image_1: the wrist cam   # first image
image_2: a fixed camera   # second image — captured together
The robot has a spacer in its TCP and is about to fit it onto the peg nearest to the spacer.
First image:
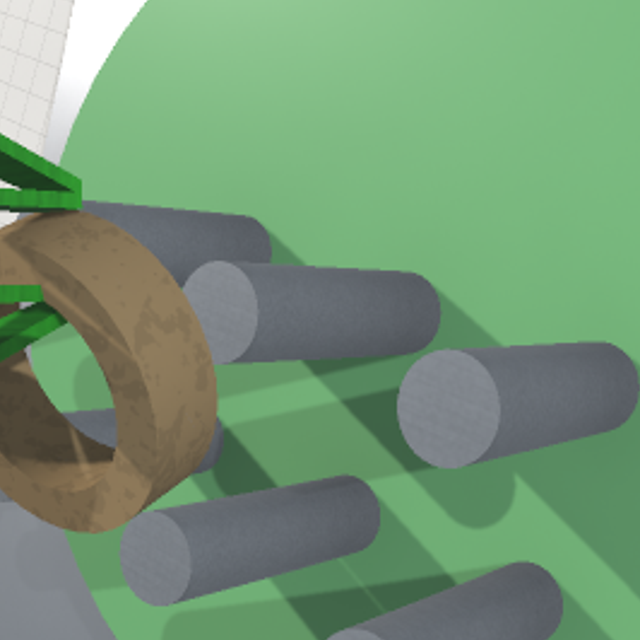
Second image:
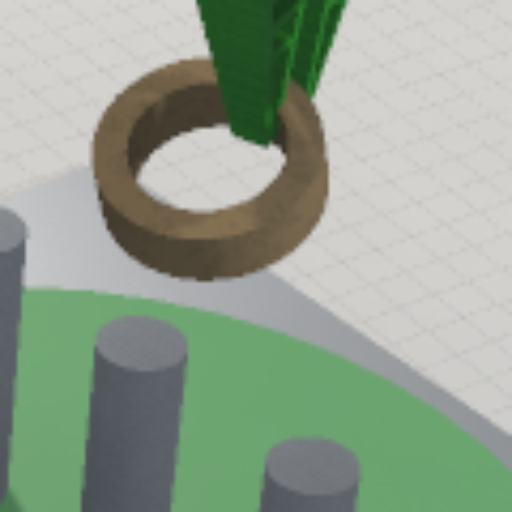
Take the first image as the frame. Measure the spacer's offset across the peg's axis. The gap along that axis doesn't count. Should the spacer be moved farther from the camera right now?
Yes

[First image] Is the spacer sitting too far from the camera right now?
No

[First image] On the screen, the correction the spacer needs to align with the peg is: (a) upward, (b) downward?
(a) upward

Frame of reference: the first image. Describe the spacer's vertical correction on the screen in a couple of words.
Move it up

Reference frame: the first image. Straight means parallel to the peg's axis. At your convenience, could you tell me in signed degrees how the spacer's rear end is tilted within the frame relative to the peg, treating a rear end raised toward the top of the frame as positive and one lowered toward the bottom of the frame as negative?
-21.5°

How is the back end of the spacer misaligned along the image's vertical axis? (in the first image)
Tilted down

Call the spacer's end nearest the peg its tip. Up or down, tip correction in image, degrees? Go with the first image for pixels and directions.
Down 21.5°
